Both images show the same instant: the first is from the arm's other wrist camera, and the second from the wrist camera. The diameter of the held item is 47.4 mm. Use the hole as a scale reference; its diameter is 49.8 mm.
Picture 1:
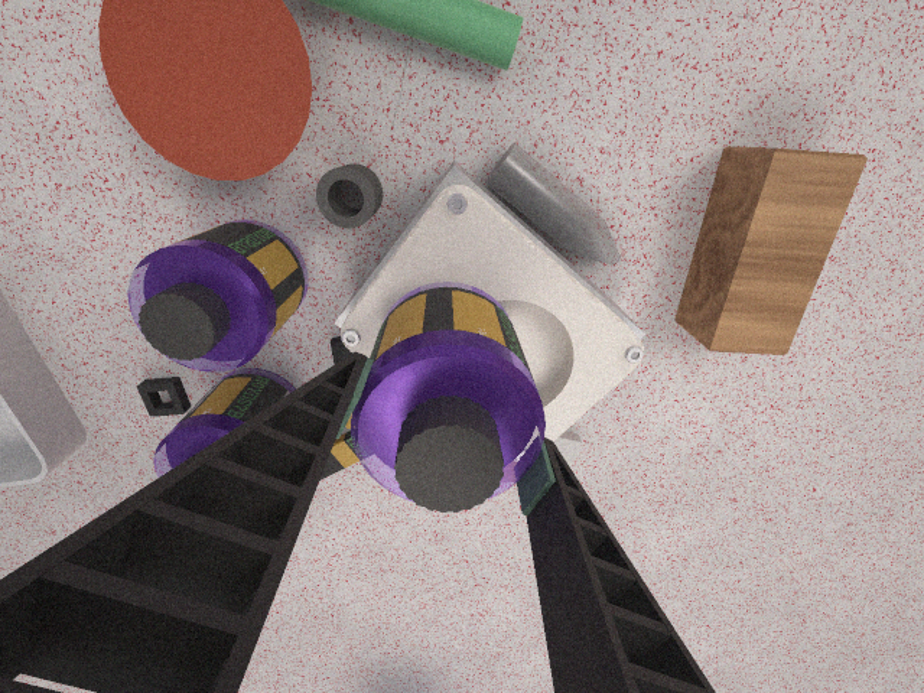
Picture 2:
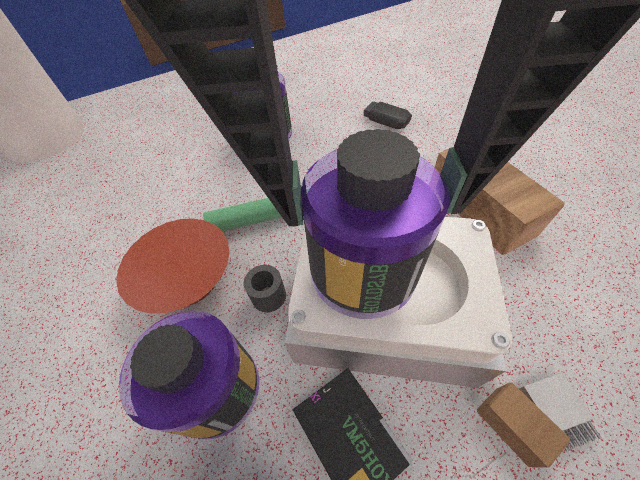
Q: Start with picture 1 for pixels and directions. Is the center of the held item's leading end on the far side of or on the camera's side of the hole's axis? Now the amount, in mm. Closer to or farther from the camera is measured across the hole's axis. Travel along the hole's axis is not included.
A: camera's side, 13.3 mm
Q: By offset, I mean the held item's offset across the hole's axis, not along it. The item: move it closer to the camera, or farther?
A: Farther
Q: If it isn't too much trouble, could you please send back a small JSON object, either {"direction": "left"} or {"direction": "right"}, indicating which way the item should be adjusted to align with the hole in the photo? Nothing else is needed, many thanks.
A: {"direction": "right"}
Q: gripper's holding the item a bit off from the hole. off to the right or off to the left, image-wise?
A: to the left
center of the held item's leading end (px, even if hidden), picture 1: (447, 346)
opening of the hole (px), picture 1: (507, 363)
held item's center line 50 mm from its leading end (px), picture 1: (448, 430)
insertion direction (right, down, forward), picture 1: [-0.01, -0.43, 0.90]
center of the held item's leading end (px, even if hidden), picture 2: (362, 271)
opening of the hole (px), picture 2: (413, 274)
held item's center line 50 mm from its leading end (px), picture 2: (373, 191)
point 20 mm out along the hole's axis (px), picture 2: (422, 251)
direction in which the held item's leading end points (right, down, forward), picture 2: [0.04, 0.60, 0.80]
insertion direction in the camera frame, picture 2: [0.06, 0.59, 0.81]
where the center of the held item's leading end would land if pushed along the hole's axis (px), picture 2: (362, 280)
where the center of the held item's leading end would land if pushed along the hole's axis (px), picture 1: (447, 336)
